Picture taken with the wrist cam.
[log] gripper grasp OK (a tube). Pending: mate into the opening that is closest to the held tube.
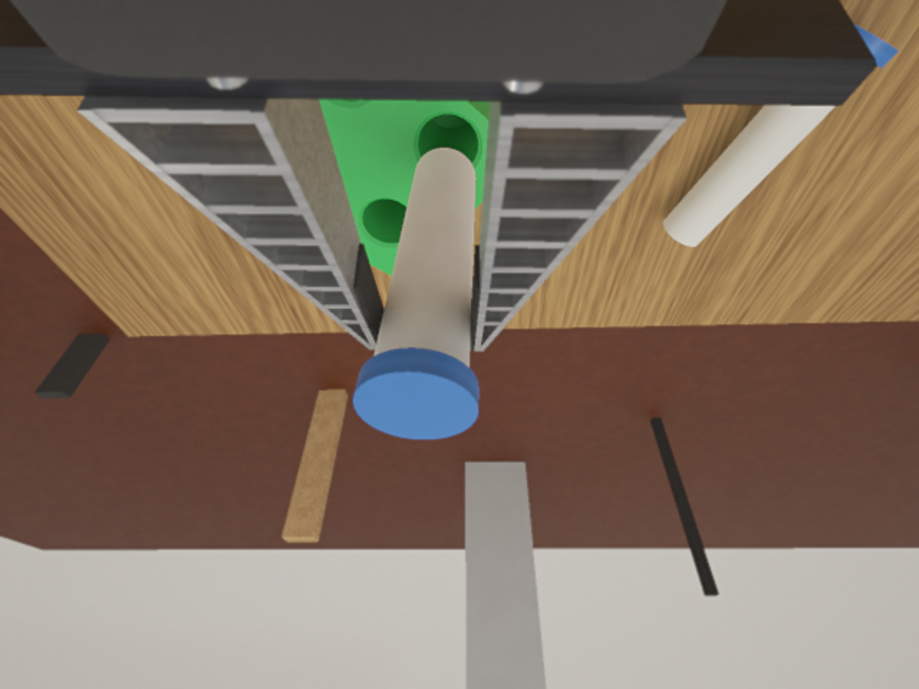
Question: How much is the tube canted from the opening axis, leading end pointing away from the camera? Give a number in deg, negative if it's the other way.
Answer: 1

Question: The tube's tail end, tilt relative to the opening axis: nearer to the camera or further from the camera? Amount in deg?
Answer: 1 deg nearer

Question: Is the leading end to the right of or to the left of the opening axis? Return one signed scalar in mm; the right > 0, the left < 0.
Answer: -0.6

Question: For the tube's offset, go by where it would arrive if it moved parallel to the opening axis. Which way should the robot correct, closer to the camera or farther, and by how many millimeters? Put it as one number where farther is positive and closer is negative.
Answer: -2.0 mm

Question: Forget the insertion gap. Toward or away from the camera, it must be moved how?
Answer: Toward the camera

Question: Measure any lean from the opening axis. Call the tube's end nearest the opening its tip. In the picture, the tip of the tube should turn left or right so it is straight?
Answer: left

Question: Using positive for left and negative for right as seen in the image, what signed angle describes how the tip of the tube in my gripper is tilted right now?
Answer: -2°
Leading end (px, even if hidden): (445, 177)
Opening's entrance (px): (448, 147)
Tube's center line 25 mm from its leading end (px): (441, 207)
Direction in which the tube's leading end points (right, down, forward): [0.04, -0.76, 0.65]
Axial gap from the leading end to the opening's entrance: 23.6 mm
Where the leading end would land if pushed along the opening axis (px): (446, 151)
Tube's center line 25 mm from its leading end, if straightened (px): (443, 208)
